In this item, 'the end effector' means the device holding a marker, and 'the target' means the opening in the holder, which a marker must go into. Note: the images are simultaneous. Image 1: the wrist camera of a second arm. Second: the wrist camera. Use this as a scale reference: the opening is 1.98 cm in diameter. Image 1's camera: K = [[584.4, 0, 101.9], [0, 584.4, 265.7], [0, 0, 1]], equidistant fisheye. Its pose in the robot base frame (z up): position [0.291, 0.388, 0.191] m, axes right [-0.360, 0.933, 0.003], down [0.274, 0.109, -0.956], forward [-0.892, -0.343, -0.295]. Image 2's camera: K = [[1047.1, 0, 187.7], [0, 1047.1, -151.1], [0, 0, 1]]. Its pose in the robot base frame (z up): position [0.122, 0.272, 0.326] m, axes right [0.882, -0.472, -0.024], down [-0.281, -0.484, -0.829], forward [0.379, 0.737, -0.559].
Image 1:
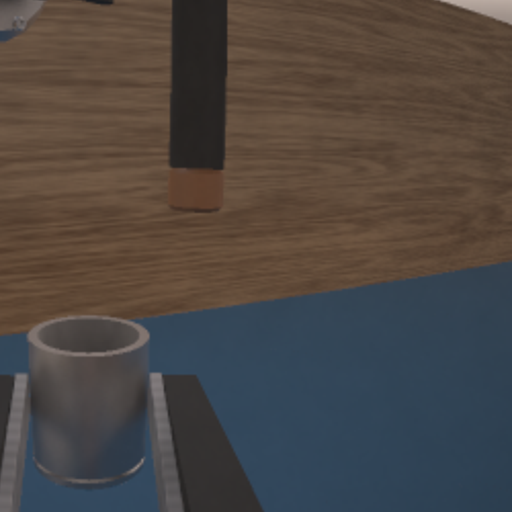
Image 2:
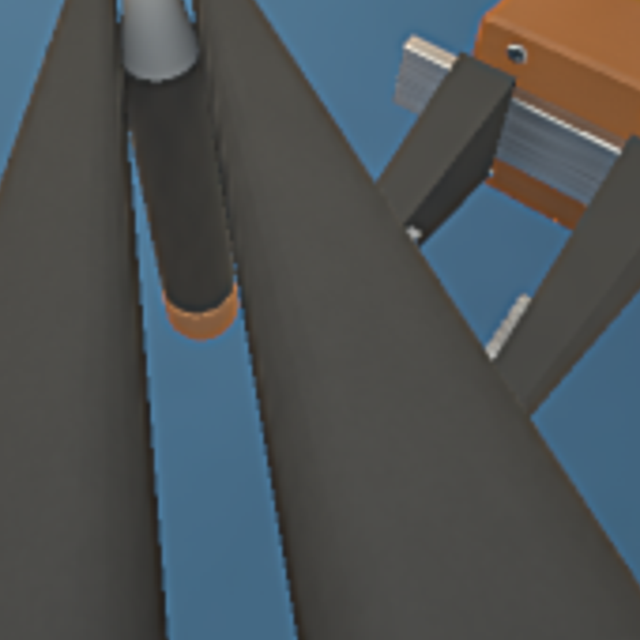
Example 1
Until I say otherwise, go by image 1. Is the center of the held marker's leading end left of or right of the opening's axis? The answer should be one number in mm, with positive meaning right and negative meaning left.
21.2

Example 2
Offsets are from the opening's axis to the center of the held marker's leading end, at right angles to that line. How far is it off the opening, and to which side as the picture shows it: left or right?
21.2 mm to the right

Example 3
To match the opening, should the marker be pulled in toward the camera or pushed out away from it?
Pulled in

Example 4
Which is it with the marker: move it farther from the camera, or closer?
Move it closer to the camera, 19.8 mm.

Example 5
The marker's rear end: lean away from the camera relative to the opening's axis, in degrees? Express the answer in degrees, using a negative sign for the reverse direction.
1.2

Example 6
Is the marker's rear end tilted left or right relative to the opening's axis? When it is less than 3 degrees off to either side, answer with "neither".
neither
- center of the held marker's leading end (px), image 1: (195, 209)
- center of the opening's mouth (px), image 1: (88, 334)
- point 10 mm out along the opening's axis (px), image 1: (88, 284)
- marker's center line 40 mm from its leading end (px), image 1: (199, 26)
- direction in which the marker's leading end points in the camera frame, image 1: [-0.02, 0.98, 0.20]
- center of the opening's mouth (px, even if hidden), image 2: (374, 372)
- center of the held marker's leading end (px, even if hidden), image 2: (202, 307)
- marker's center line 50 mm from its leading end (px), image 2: (170, 116)
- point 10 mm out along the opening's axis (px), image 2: (376, 343)
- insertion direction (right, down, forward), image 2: [0.07, 0.80, 0.60]
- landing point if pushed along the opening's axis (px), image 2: (210, 373)
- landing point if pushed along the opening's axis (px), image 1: (191, 307)

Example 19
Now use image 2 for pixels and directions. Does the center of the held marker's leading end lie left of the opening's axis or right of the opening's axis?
left

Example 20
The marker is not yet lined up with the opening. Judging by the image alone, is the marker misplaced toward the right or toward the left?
Toward the left
